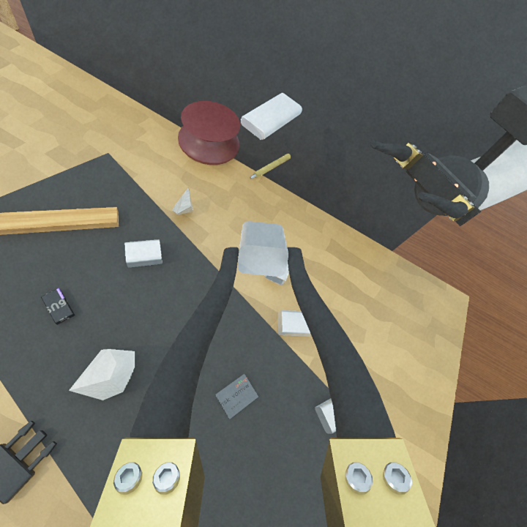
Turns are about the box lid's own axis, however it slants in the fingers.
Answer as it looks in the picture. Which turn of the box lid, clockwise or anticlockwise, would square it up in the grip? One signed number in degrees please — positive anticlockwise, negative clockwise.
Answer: 7
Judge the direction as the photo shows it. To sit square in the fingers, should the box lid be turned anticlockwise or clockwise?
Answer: Anticlockwise
